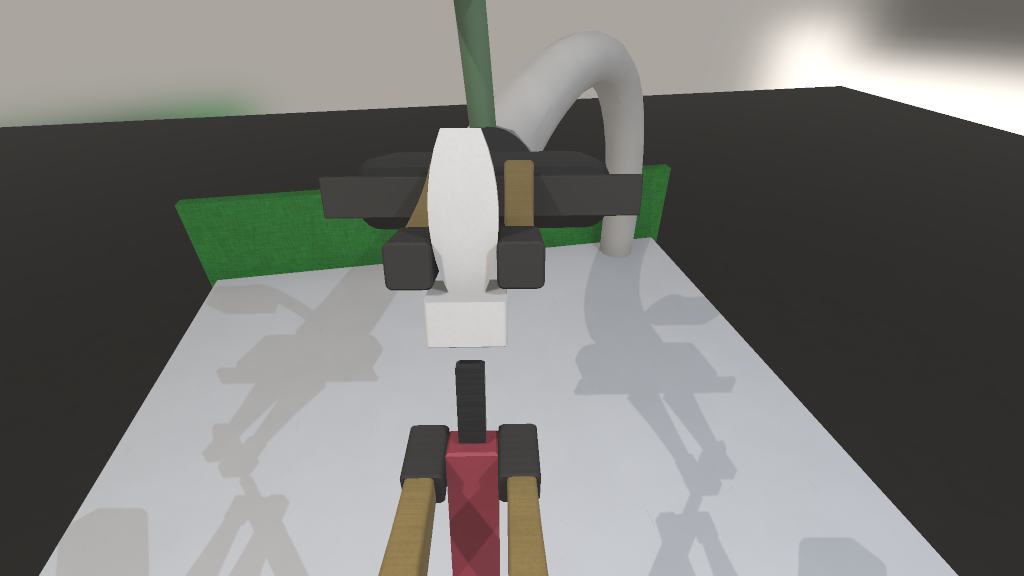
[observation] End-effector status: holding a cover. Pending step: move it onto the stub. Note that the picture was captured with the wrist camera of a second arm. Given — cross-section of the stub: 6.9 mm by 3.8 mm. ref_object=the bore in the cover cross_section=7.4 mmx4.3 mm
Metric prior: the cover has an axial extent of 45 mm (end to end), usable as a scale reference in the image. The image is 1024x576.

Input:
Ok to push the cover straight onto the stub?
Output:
Yes. It's lined up and straight, so guide it straight on.

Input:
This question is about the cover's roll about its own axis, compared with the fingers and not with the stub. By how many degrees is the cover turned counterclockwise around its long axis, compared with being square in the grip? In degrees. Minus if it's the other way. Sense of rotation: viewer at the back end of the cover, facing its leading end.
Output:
0

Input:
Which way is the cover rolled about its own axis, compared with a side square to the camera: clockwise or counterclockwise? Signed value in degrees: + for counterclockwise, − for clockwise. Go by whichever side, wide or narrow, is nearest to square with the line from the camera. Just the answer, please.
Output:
-5

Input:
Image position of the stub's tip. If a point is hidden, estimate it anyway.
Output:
[470, 361]

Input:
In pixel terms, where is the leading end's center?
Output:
[469, 333]

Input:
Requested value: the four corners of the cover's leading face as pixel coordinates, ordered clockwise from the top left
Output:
[435, 321], [507, 320], [507, 347], [425, 348]

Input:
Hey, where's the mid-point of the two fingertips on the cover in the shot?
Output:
[464, 266]

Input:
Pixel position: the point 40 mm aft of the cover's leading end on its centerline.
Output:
[461, 154]

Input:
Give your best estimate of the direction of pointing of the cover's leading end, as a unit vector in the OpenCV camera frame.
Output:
[0.01, 0.94, 0.34]

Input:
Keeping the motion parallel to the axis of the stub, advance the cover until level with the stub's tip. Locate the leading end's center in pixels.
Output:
[470, 361]
